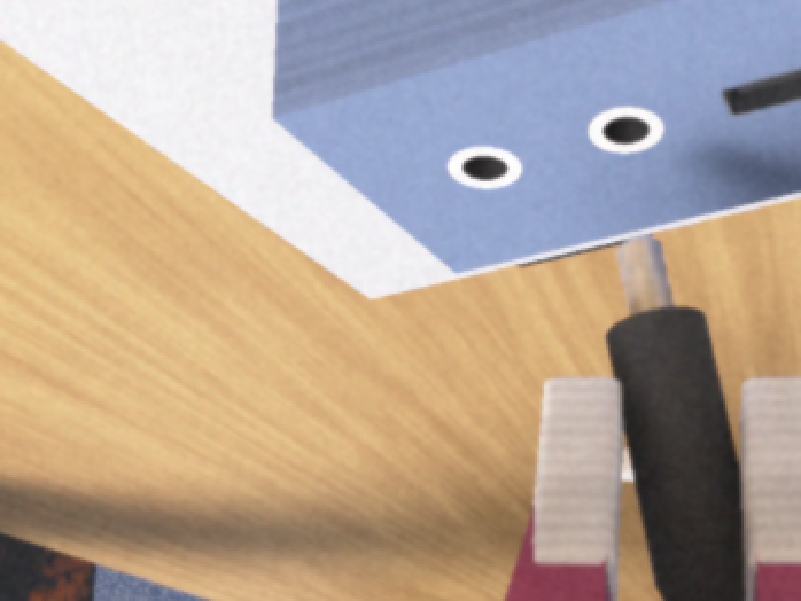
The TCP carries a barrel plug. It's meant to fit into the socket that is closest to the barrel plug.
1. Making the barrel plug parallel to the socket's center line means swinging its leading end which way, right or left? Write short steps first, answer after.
Leading end at [637, 242]
30 mm back along its center line: [688, 483]
If it were straight, that would be at [654, 483]
The difference has a component of 34.2 px right
At about 8.98 px/mm, that's 34.2 / 8.98 = 3.8 mm
Its rear end leans asin(3.8 / 30) = 7° that way, so its leading end points left
Final answer: Right
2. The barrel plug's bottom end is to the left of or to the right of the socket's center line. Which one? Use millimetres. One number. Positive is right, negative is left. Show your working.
Leading end at [637, 242], socket at [626, 130]
Gap along the axis ≈ 16.2 mm
Pushed straight in, it lands at [629, 125]
Its miss has a component of 3.8 px right
Scale that way ≈ 8.1 px/mm
Offset = 3.8 / 8.1 = 0.5 mm
Final answer: 0.5
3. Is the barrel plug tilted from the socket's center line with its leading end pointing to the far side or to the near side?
Near side
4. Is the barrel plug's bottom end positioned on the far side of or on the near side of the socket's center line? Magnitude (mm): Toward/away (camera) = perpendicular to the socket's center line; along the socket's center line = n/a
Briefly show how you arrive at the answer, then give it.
Leading end at [637, 242], socket at [626, 130]
Gap along the axis ≈ 16.2 mm
Pushed straight in, it lands at [629, 125]
Its miss has a component of 5.1 px to the near side
Scale that way ≈ 4.84 px/mm
Offset = 5.1 / 4.84 = 1.1 mm
Final answer: 1.1 mm to the near side
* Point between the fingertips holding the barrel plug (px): [681, 403]
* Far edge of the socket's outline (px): [627, 144]
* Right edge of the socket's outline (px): [650, 129]
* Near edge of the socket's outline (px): [625, 115]
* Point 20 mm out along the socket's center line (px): [636, 275]
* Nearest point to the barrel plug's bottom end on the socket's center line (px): [634, 246]
